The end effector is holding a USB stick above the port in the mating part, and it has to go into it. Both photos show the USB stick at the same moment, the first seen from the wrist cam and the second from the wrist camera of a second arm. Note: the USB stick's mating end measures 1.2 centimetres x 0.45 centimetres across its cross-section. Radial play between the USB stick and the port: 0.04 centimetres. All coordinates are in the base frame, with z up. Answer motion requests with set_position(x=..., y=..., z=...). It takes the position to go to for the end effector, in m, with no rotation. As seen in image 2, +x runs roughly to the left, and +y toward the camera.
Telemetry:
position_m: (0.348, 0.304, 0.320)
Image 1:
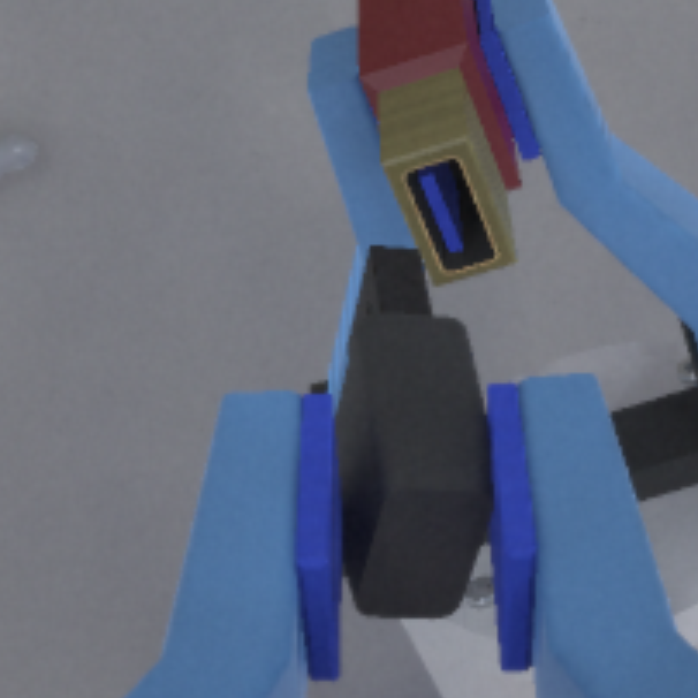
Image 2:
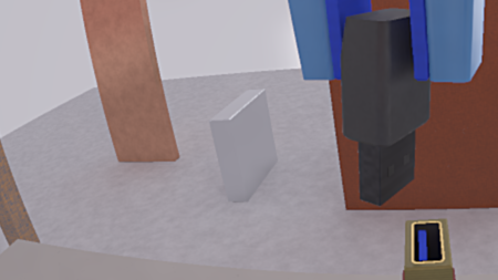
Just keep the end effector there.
set_position(x=0.348, y=0.304, z=0.320)
